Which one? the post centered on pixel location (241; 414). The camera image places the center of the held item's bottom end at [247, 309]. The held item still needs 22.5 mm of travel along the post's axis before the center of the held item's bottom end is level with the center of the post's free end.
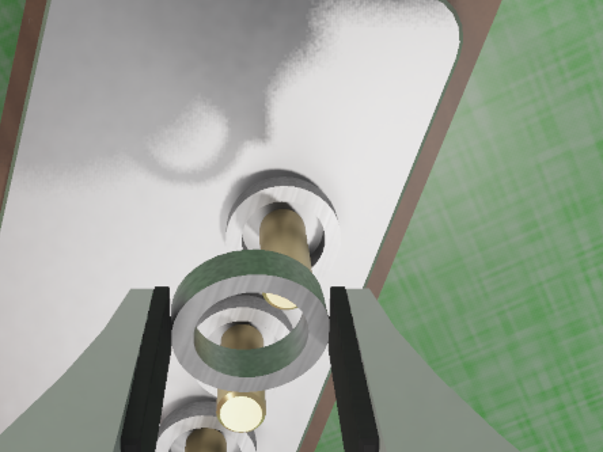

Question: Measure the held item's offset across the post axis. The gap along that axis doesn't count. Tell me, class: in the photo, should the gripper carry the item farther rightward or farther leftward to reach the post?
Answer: It should carry it farther leftward.

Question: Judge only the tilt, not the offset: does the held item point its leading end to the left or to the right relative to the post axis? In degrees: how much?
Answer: 5° left

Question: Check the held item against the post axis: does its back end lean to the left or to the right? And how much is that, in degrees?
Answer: 5° right

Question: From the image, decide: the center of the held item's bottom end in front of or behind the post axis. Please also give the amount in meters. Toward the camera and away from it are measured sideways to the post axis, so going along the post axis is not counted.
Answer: 0.0331 m in front

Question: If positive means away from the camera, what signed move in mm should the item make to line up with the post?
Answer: +33.1 mm

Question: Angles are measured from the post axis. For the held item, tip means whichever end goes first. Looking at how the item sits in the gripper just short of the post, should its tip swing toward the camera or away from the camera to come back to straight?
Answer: Its tip should swing 14° away from the camera.
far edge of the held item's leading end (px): [245, 363]
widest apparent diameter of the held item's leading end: 153 px
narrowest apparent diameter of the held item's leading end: 115 px
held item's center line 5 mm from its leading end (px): [250, 332]
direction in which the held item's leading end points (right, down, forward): [-0.08, -0.61, 0.79]
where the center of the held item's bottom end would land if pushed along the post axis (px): [248, 247]
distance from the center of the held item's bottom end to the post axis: 0.0331 m
